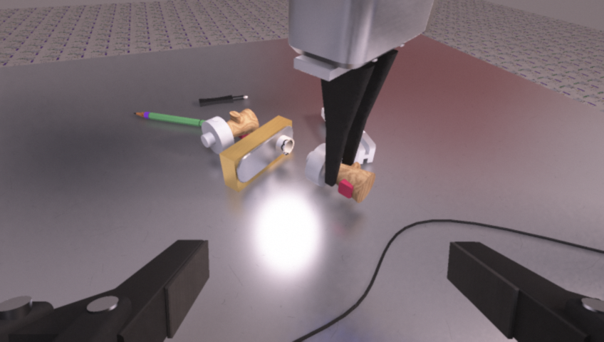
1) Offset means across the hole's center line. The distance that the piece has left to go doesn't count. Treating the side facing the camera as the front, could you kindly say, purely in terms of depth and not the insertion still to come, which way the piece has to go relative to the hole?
Toward the back
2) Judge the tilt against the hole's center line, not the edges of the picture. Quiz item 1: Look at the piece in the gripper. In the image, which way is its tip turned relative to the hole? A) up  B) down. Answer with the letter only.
A
